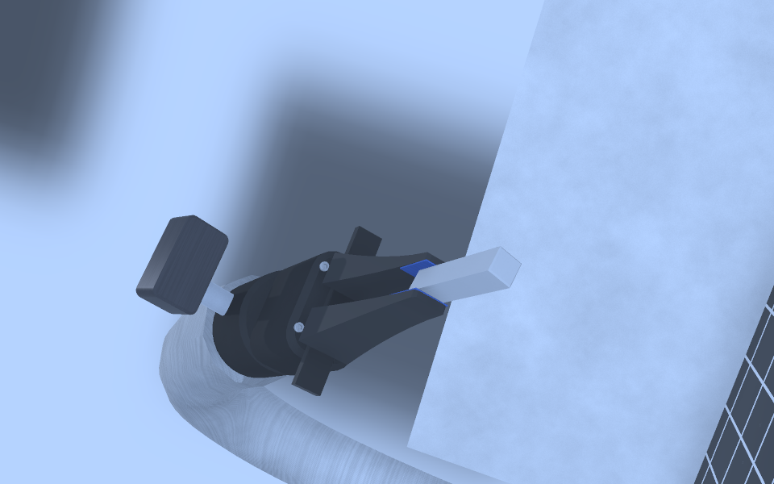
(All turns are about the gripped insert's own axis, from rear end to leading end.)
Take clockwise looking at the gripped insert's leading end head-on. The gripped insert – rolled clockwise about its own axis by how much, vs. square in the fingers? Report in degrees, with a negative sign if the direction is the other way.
9
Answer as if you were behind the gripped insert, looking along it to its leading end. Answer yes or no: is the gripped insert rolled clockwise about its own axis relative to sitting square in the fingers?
No
